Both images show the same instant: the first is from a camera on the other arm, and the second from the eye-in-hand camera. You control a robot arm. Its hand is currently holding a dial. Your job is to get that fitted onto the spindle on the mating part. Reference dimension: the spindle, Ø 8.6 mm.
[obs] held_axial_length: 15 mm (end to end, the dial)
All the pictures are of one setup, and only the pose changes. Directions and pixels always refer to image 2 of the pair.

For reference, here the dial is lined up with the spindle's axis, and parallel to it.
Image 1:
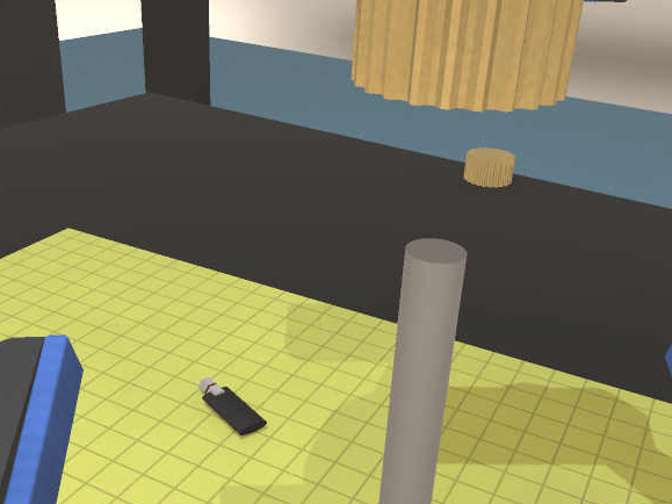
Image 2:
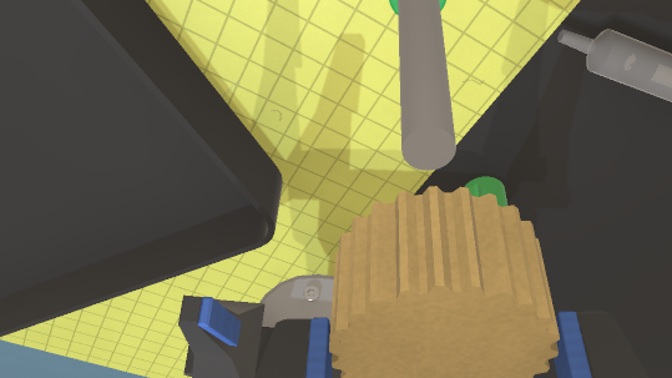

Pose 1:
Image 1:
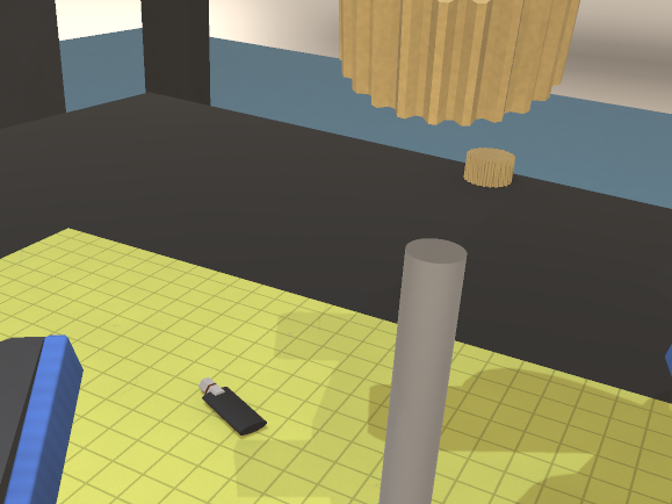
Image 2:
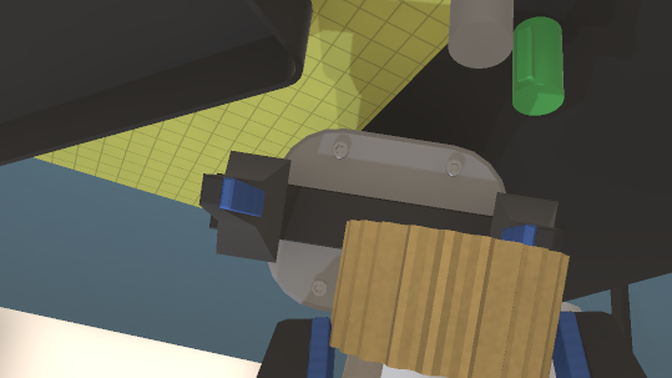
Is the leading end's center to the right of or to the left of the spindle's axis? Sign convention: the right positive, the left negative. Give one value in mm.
-2.2
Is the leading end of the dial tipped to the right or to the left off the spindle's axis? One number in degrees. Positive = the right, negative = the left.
8
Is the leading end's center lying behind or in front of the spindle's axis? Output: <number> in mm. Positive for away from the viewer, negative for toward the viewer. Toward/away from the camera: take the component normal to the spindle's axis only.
2.8
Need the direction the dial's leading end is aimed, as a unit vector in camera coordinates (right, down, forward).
[0.16, -0.99, -0.02]

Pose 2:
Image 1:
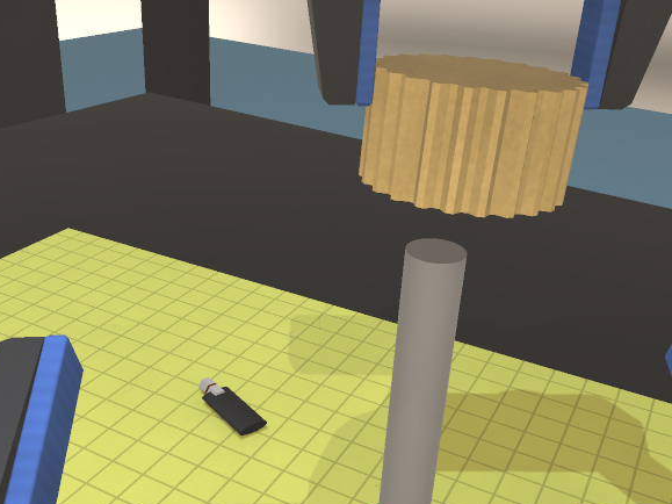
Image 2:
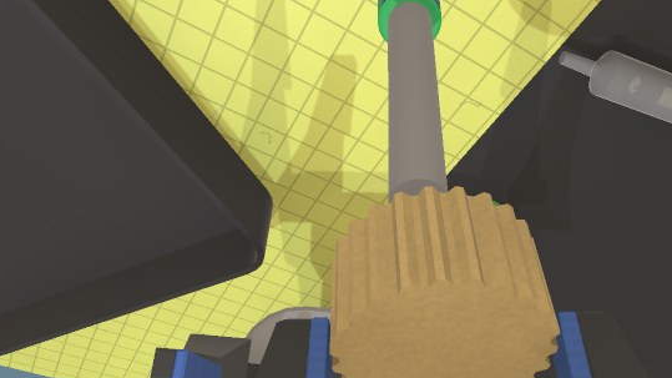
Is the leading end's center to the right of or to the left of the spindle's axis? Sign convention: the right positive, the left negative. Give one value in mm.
1.5
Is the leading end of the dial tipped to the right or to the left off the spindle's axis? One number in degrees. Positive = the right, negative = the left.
-3
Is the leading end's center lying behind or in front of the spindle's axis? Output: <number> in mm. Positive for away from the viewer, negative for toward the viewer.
1.6
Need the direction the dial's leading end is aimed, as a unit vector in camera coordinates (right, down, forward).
[-0.04, -0.74, 0.67]

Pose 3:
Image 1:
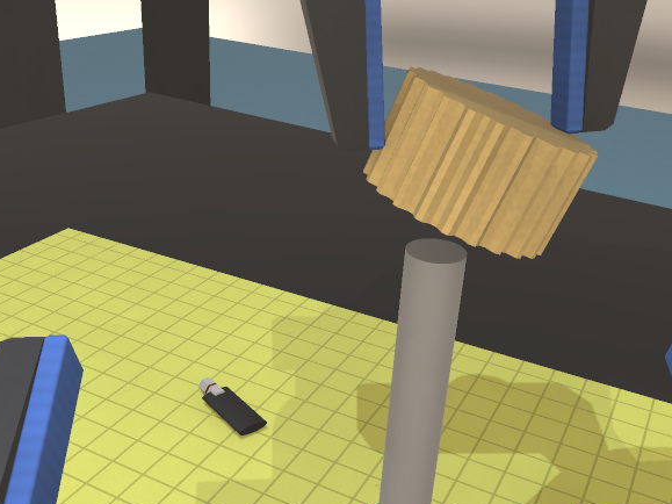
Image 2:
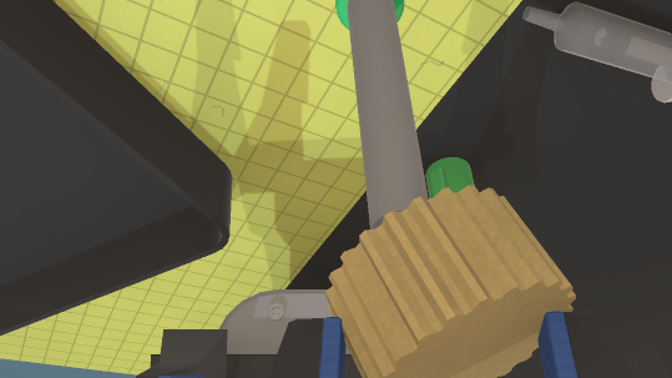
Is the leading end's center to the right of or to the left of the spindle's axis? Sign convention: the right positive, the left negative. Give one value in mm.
1.9
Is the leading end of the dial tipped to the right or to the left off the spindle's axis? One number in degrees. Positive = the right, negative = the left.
-20
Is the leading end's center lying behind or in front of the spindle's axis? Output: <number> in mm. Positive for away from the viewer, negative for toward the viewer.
-0.8
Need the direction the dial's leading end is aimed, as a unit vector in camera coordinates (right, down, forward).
[-0.43, -0.76, 0.49]
